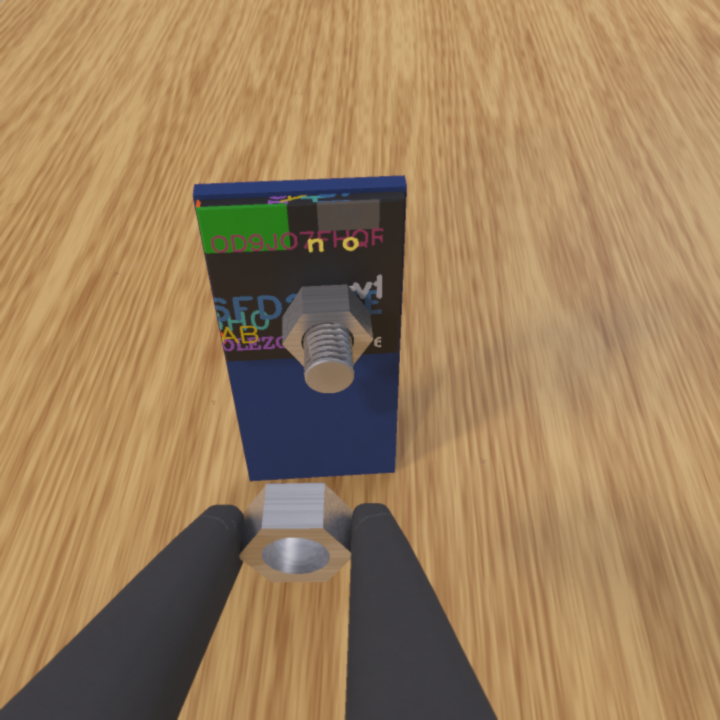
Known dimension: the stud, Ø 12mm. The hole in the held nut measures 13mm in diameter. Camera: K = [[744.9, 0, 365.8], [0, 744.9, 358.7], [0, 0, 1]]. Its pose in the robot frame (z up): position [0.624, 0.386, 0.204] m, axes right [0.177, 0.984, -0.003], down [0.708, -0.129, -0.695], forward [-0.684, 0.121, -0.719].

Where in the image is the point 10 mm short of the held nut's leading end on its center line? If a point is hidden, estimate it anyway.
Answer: (295, 555)
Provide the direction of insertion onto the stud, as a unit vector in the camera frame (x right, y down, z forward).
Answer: [-0.07, -0.72, 0.69]
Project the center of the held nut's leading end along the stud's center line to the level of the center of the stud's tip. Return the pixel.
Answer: (297, 379)
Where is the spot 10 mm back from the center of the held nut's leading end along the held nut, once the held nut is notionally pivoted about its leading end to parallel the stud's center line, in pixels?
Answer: (299, 556)
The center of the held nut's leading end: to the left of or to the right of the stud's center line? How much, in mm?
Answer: Left, 7.4 mm
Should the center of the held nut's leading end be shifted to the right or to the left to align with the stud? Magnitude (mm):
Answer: Right, 7.4 mm
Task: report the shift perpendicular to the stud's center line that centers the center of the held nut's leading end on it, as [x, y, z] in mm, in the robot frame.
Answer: [0.8, 7.4, 0.1]
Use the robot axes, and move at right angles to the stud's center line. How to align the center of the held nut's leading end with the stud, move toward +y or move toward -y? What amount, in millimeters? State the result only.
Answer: +y, 7.4 mm
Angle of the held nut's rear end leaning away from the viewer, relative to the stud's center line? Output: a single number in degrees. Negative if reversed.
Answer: -1
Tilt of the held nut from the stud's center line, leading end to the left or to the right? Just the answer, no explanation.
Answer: Right
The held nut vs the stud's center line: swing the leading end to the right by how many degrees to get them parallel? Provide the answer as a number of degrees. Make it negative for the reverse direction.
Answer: -4
